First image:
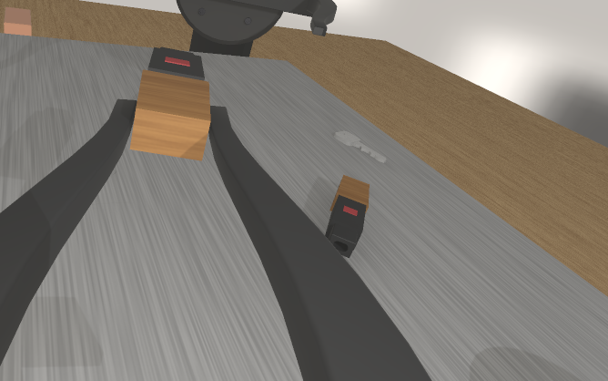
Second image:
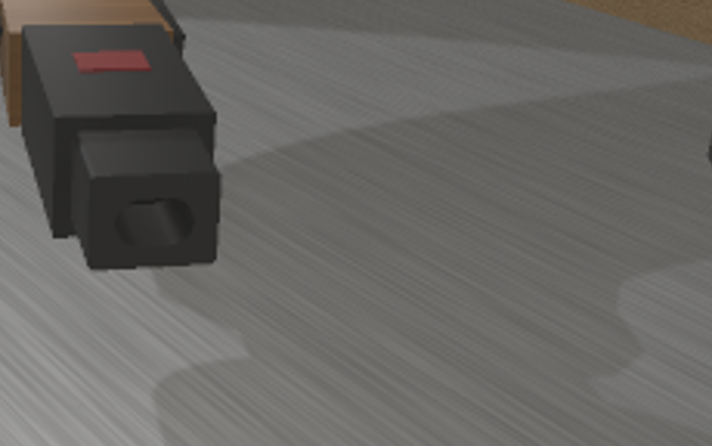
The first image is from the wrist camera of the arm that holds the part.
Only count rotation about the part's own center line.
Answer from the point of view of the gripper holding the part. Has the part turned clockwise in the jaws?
Yes

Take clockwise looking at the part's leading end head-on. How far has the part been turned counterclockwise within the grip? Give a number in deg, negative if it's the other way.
6
